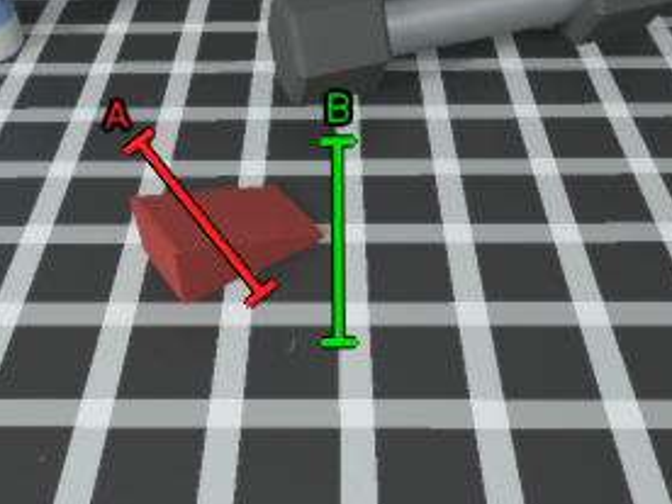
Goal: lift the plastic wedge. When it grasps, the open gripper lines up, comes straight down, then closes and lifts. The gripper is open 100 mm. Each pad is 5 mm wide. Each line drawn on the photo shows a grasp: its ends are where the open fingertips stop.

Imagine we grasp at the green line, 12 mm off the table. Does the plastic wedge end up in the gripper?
No.
